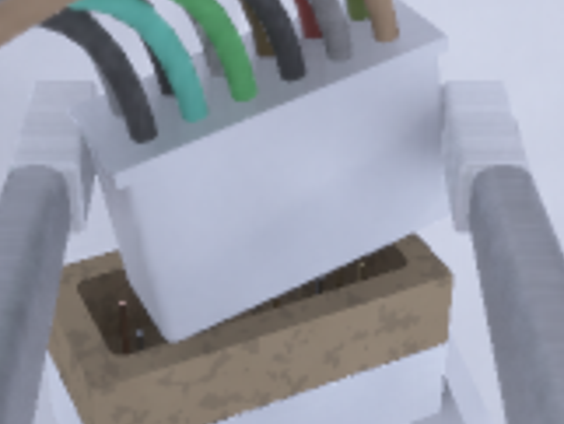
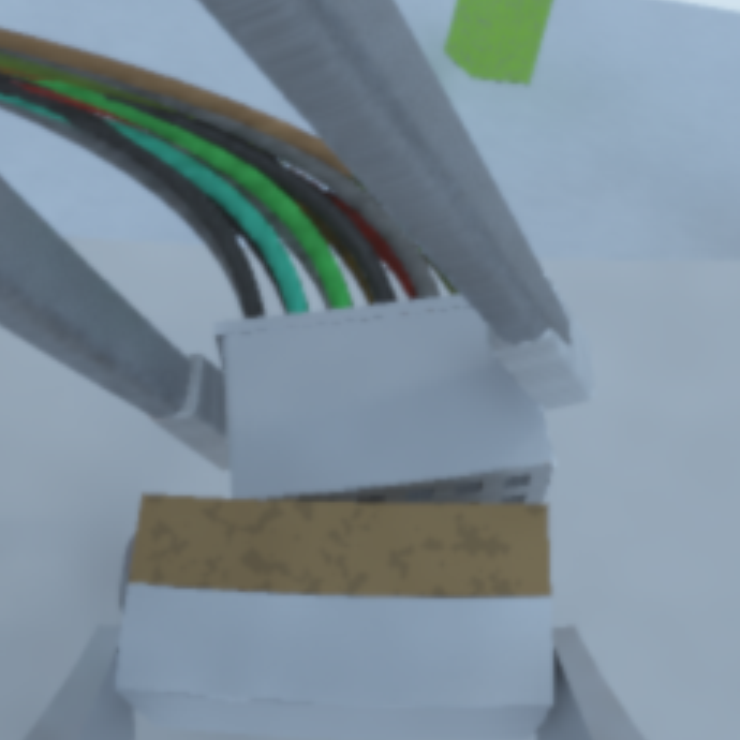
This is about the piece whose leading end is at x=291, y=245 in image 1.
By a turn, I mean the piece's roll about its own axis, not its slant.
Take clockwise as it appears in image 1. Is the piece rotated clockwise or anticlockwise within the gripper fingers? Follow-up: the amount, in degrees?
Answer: 26° anticlockwise
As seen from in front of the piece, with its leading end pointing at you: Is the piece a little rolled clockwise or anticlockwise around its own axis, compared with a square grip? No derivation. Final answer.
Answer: clockwise
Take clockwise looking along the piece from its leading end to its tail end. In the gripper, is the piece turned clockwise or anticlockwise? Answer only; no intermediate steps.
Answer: clockwise
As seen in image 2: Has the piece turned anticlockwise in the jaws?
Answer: no
